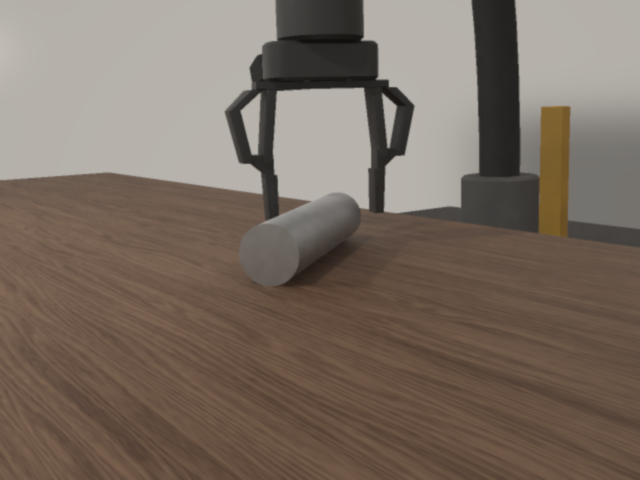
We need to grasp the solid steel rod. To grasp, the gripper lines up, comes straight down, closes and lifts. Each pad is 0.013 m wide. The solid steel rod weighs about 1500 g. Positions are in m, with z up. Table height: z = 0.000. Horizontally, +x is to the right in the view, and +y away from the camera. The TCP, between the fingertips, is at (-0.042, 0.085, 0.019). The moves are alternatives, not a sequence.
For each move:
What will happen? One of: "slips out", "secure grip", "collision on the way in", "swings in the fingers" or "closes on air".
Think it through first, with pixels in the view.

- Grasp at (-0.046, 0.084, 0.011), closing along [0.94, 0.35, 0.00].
Open fingertips: (273, 230) and (368, 222)
Their height above the table: 0.011 m
Way in: clear.
The fingers overlap it by 0.027 m from their tips.
They meet a corner or a slope.
That's too steep for friction to hold.
Answer: slips out

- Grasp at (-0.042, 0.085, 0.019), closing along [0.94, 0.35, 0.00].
Open fingertips: (277, 220) and (372, 212)
Their height above the table: 0.019 m
Way in: clear.
The fingers overlap it by 0.019 m from their tips.
They meet a corner or a slope.
That's too steep for friction to hold.
Answer: slips out
